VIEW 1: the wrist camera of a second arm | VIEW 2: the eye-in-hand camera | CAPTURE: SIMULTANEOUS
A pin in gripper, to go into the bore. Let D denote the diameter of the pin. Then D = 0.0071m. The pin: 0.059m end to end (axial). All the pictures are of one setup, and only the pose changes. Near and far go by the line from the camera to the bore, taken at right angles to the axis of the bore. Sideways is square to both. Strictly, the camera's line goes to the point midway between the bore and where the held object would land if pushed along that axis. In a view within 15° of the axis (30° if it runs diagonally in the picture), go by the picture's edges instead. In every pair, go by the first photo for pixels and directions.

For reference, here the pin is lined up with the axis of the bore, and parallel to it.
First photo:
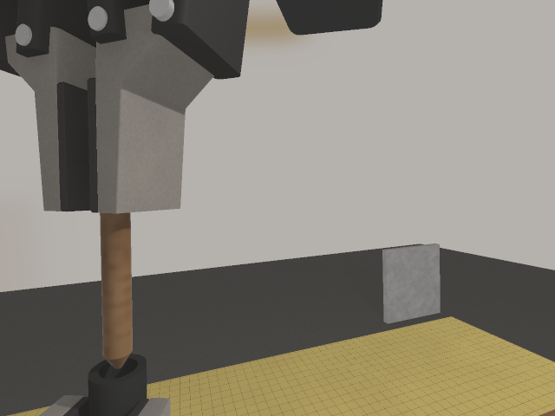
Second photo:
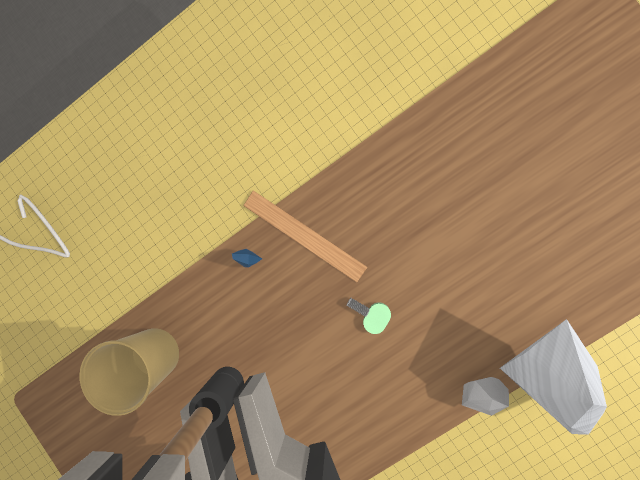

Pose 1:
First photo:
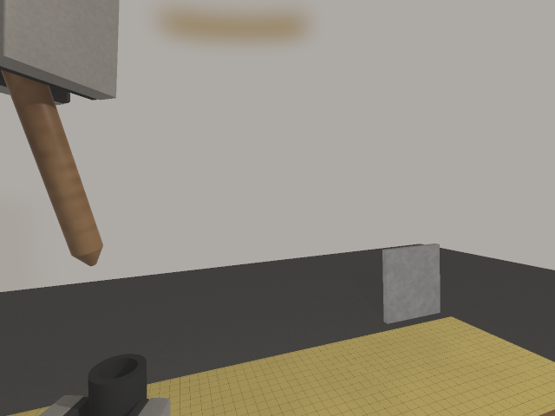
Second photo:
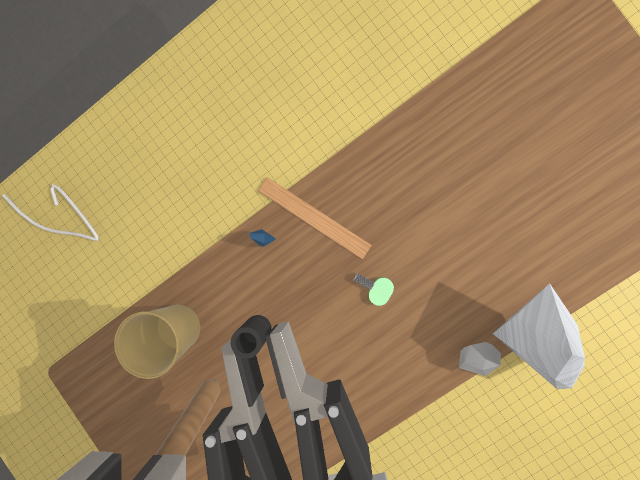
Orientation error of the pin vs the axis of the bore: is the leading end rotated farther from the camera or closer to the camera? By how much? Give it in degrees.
7.5 degrees farther
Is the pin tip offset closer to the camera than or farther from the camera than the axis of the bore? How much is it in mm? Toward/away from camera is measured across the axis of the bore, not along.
0 mm
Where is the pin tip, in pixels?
(93, 264)
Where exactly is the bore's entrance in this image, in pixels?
(118, 367)

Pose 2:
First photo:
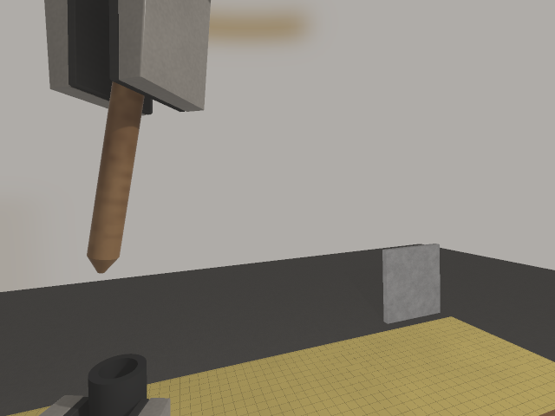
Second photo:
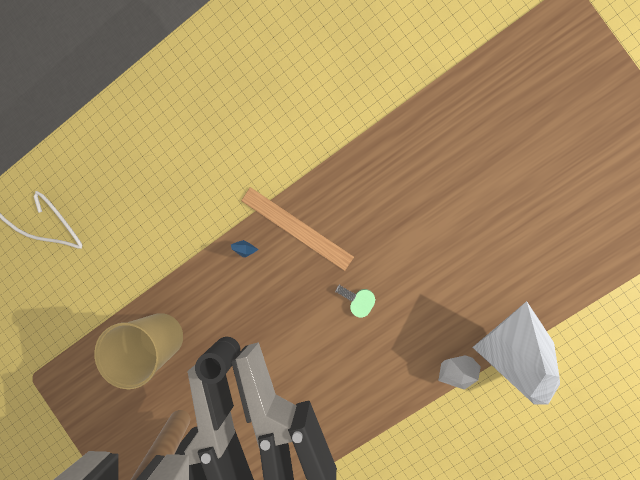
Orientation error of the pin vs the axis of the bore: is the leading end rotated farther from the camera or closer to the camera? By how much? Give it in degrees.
5.8 degrees farther
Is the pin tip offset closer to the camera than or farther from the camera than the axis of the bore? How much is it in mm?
4 mm closer
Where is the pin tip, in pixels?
(101, 272)
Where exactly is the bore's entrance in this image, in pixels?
(118, 367)

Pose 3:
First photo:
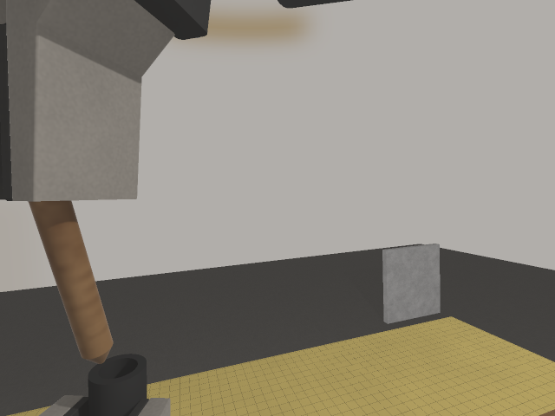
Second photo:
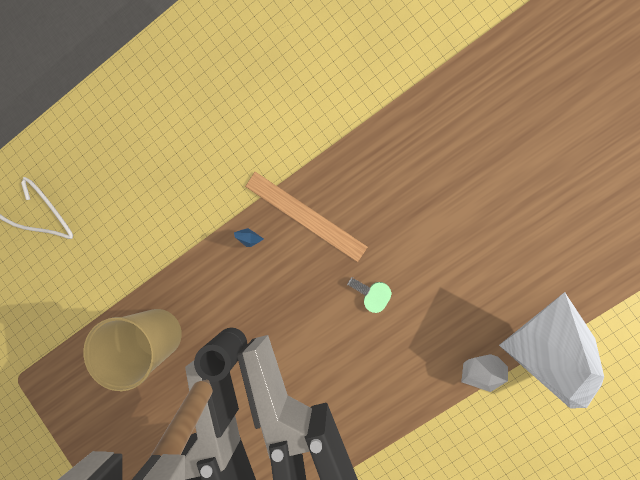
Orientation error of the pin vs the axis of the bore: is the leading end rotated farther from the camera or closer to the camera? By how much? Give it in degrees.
10.1 degrees farther
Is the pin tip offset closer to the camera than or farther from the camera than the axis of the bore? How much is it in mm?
3 mm closer
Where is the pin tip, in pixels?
(101, 361)
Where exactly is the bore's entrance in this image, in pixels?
(118, 367)

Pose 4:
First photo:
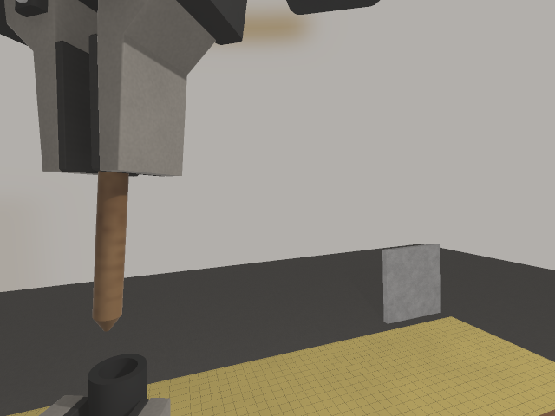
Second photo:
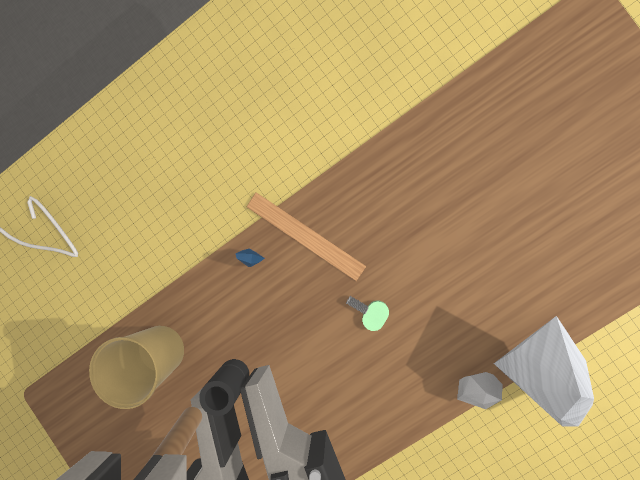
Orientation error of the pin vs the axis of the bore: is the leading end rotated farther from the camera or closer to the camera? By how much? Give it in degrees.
3.4 degrees farther
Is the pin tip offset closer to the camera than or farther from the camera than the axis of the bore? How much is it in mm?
3 mm farther
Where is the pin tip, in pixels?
(106, 329)
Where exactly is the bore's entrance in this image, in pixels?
(118, 367)
